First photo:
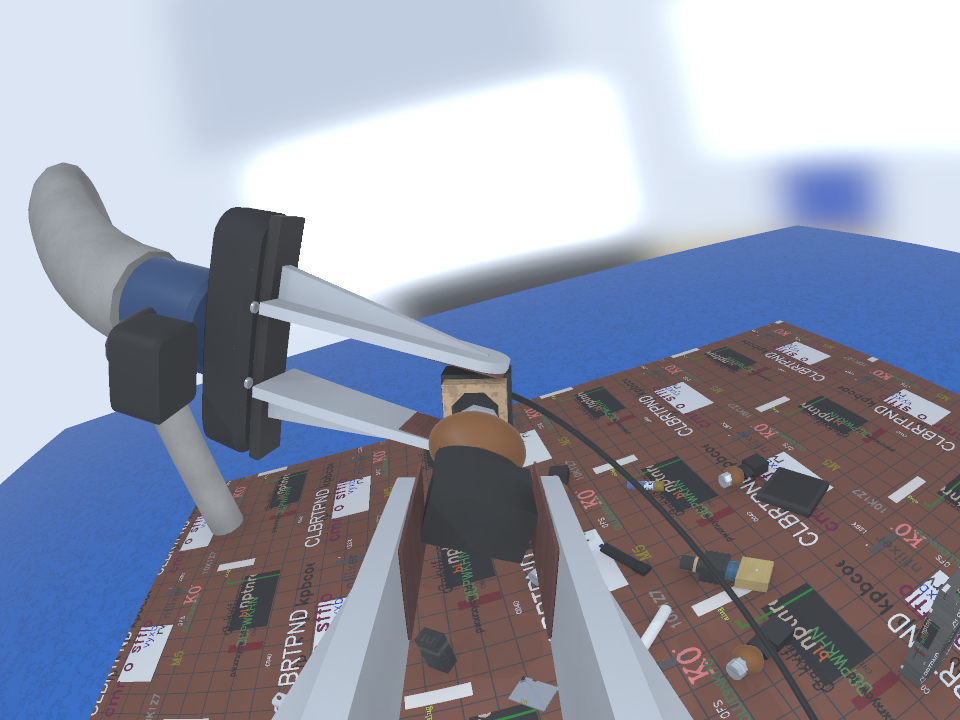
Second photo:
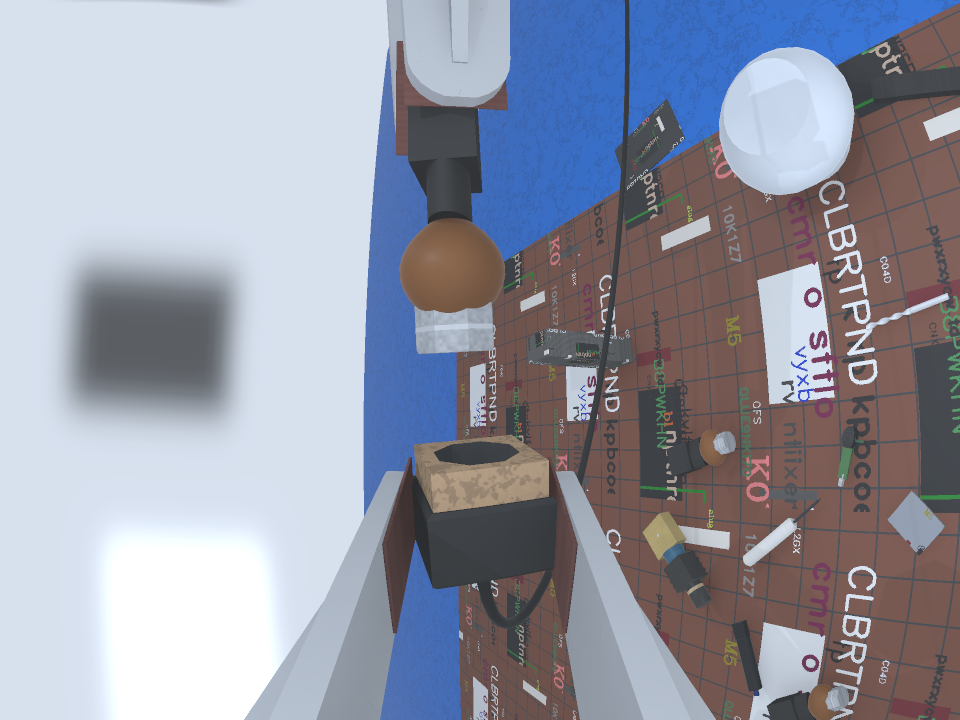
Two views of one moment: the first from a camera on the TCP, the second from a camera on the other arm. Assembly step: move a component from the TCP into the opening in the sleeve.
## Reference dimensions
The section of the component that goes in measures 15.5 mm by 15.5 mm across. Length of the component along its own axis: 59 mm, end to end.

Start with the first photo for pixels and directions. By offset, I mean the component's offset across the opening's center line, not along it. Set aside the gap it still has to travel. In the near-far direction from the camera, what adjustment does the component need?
Move it farther from the camera.

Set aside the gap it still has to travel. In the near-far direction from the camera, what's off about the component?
It's too near the camera.

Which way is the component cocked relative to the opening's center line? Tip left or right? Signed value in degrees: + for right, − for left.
-5

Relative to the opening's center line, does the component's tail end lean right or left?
Right
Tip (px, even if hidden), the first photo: (477, 428)
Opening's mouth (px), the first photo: (475, 415)
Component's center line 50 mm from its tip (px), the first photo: (478, 506)
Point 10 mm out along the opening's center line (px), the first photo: (472, 424)
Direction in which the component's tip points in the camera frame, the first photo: [-0.01, -0.23, 0.97]
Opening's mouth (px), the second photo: (476, 452)
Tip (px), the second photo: (456, 352)
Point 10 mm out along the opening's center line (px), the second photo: (474, 405)
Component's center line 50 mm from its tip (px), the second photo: (447, 126)
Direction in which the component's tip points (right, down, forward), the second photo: [0.05, 1.00, 0.01]
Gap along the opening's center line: 21.0 mm
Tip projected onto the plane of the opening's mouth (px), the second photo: (461, 450)
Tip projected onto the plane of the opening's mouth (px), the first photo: (481, 408)
